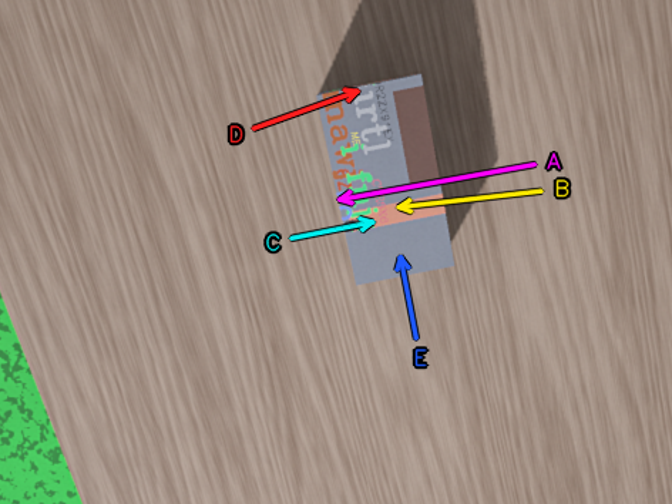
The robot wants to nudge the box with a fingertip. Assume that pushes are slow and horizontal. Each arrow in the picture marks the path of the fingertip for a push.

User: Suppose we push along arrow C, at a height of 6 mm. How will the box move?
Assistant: It slides, and turns counterclockwise by about 25° (seen from above).
